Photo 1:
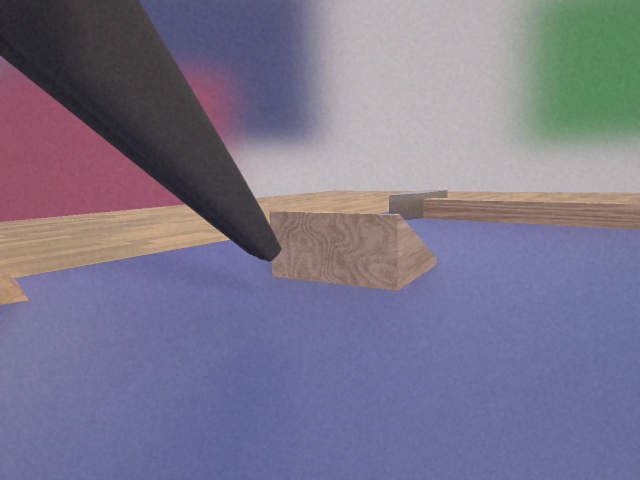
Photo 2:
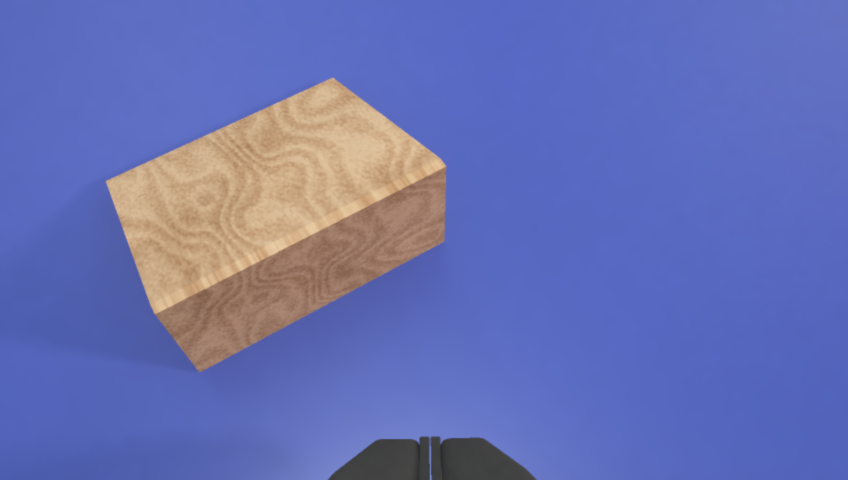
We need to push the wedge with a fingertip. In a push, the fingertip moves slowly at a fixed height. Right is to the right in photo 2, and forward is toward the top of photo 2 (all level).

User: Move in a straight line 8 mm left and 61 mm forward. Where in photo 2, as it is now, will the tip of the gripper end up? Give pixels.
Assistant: (388, 132)

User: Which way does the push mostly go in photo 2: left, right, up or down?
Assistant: up

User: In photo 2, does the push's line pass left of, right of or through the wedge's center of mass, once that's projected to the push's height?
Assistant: Right of it

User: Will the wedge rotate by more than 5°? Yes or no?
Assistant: Yes

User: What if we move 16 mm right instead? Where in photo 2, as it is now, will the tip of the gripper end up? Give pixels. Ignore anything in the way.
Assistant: (533, 451)
